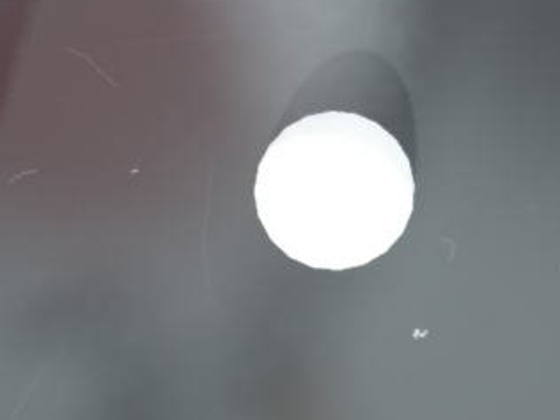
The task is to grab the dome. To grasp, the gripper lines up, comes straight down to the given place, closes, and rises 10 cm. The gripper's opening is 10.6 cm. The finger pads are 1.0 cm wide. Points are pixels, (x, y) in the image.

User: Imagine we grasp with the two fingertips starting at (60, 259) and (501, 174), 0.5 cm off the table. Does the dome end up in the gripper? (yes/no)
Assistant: yes
